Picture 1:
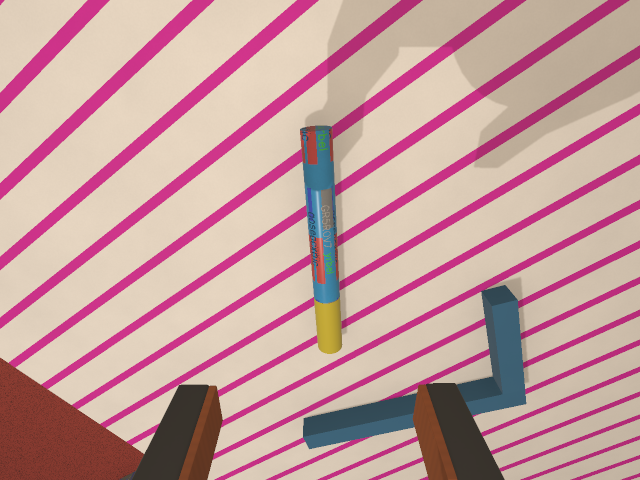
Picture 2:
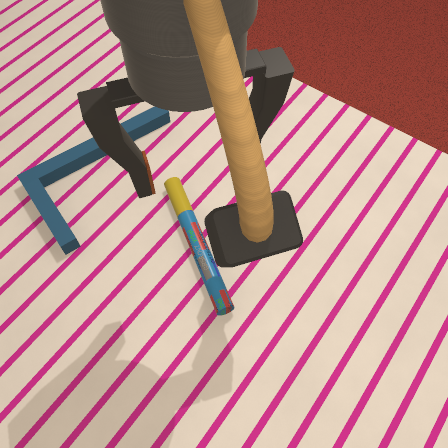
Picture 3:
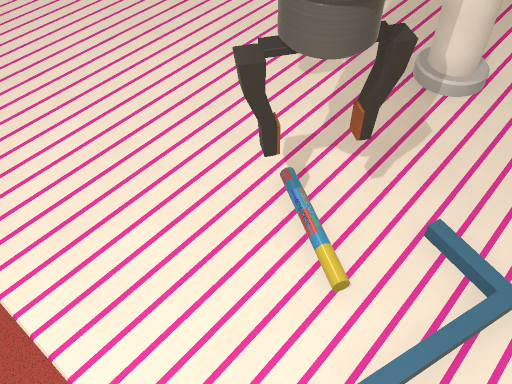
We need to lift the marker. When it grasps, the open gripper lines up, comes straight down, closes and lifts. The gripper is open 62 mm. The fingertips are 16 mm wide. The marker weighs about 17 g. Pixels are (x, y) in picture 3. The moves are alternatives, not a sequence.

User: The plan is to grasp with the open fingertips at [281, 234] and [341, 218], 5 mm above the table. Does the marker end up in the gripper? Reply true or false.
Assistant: true

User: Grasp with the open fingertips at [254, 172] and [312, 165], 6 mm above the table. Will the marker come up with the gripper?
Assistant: No

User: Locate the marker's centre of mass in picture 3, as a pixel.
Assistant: [311, 224]

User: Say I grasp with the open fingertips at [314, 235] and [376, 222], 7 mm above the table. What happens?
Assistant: A finger hits the marker on the way in.

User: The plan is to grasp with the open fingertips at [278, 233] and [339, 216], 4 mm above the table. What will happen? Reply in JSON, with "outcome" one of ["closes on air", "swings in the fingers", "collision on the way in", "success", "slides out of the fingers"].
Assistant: {"outcome": "success"}

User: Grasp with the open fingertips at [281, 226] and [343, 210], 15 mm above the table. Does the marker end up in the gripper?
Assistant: No.

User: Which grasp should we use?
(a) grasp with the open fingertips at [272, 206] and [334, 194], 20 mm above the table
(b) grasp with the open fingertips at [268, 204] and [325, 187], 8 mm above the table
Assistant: (b)

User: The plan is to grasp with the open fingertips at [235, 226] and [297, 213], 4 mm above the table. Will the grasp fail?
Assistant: Yes

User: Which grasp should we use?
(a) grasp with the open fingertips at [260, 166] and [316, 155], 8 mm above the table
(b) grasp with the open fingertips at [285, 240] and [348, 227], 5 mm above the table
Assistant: (b)
